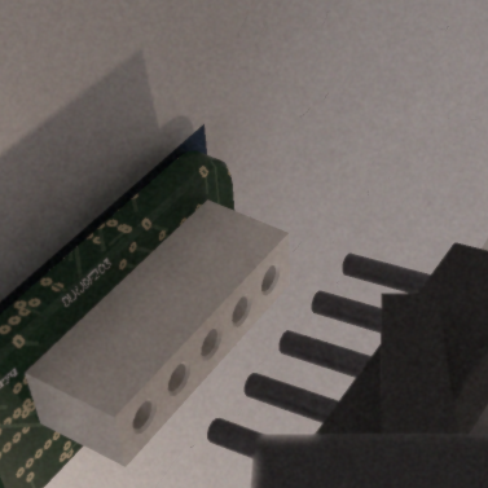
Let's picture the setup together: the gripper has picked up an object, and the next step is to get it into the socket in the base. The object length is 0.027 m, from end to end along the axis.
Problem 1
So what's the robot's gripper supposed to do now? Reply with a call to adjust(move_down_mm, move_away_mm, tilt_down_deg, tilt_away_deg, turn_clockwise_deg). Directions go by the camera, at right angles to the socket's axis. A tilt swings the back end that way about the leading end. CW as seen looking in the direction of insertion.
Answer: adjust(4.4, 14.9, 5, 8, 3)
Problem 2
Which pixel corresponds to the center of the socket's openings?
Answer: x=211, y=343
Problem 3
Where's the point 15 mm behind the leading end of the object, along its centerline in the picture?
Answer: x=387, y=374
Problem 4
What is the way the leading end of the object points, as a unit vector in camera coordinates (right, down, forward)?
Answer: [-0.86, -0.29, 0.43]
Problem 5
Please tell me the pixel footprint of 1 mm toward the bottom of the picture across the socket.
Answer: 6.8
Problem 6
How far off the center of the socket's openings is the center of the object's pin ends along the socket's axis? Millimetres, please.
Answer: 17 mm
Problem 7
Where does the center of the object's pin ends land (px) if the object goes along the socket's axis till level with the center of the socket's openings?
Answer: x=179, y=294
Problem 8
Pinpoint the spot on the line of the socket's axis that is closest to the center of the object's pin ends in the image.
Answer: x=308, y=388
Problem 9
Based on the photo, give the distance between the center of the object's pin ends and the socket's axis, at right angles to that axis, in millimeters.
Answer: 16
